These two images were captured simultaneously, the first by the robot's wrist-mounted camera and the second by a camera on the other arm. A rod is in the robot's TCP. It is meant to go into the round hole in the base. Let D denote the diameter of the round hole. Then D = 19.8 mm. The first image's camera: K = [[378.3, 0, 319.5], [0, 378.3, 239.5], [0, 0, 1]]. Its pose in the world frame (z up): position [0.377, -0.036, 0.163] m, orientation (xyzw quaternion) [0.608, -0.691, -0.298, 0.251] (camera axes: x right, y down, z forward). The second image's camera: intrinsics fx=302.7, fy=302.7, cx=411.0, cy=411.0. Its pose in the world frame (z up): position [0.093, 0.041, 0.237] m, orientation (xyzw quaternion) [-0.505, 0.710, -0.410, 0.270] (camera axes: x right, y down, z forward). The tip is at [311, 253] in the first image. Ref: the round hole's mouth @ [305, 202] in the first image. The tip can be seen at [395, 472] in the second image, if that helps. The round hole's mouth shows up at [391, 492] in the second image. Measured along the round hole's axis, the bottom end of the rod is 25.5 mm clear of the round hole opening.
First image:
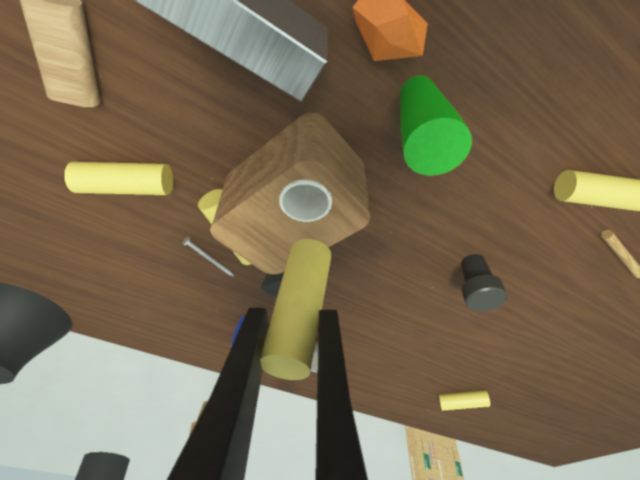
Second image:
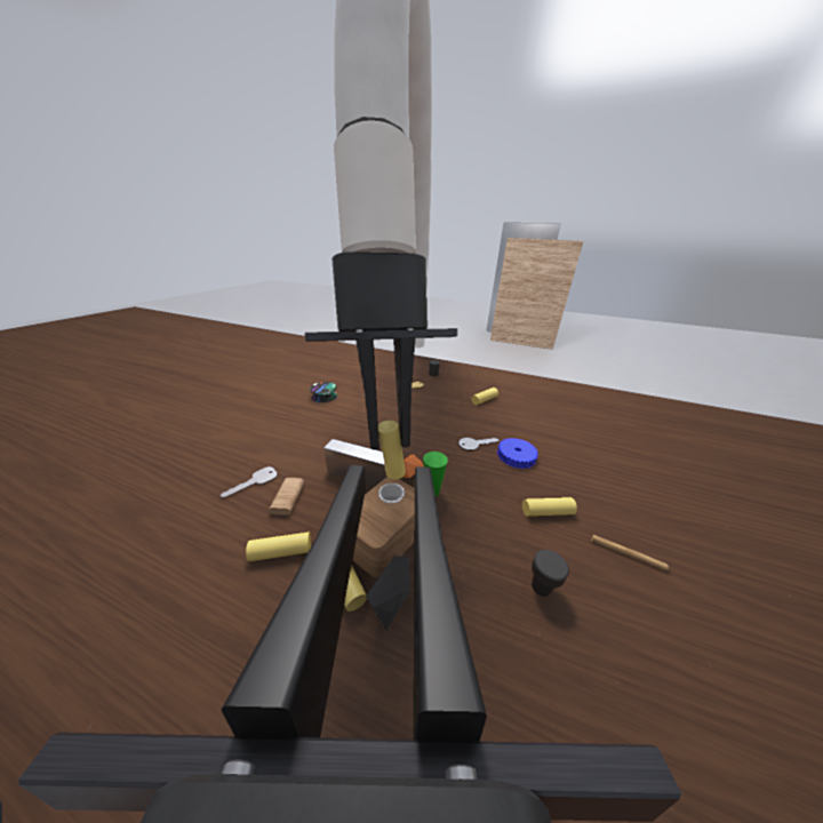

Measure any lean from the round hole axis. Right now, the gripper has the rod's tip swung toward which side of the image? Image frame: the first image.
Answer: Right
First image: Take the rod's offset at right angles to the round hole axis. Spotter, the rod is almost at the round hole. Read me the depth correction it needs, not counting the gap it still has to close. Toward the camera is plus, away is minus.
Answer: +3 mm
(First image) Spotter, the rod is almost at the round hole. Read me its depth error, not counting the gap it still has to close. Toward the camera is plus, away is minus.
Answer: -3 mm
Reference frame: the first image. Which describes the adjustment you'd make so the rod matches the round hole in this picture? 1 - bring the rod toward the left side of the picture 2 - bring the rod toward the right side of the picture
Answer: 1
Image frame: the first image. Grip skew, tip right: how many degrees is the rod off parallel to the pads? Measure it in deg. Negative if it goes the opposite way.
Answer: 8
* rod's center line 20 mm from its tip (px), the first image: [301, 295]
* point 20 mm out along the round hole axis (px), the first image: [303, 236]
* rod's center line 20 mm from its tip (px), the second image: [392, 454]
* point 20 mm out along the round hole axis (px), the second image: [391, 475]
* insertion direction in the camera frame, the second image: [-0.03, 0.85, 0.52]
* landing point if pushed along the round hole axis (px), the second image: [395, 494]
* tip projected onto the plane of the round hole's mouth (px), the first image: [312, 209]
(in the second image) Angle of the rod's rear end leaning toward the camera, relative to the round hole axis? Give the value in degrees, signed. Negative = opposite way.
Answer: 1
